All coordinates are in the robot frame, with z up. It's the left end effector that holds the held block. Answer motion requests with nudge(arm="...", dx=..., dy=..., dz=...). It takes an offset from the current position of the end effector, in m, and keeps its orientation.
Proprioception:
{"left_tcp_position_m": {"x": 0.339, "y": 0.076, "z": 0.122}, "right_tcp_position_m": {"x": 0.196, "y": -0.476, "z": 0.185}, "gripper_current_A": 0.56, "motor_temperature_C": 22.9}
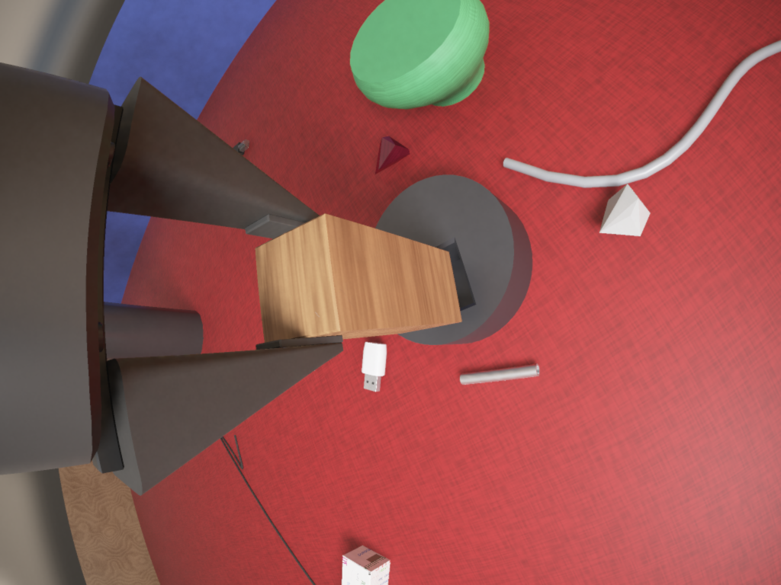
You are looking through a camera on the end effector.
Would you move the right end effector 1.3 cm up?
nudge(arm="right", dx=0.000, dy=0.000, dz=0.013)
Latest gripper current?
0.56 A
